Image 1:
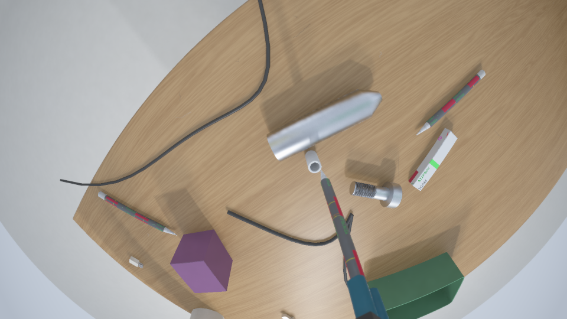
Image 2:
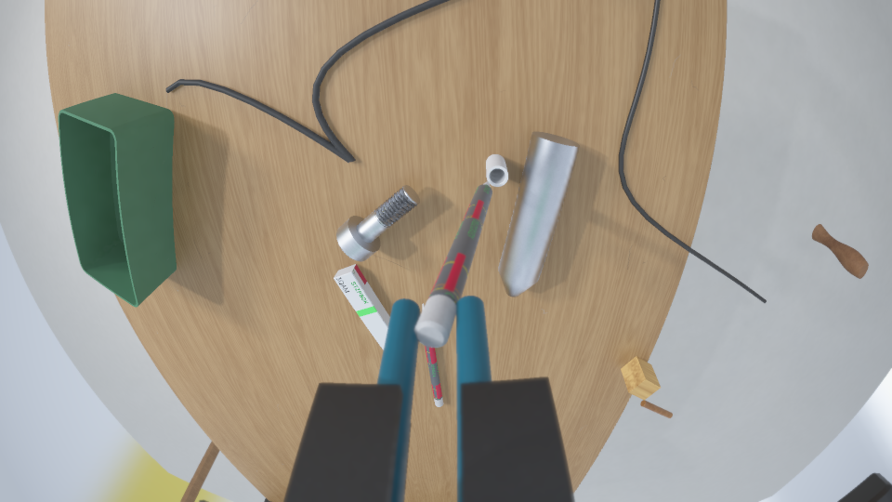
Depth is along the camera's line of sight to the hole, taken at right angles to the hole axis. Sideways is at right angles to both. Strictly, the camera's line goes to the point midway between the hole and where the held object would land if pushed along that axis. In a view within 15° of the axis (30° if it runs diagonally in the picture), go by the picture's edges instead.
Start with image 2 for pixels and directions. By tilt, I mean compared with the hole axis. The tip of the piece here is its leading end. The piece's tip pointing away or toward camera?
away
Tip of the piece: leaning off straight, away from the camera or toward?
Away
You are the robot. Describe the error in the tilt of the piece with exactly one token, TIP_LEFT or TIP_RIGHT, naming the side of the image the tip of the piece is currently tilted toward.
TIP_RIGHT
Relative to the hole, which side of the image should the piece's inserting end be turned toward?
Left
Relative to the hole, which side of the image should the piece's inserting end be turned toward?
Left
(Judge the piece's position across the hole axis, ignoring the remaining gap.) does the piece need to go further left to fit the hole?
no
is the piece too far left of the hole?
yes
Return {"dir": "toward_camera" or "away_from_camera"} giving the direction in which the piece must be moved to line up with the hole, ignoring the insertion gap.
{"dir": "toward_camera"}
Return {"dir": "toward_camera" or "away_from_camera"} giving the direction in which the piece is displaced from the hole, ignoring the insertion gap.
{"dir": "away_from_camera"}
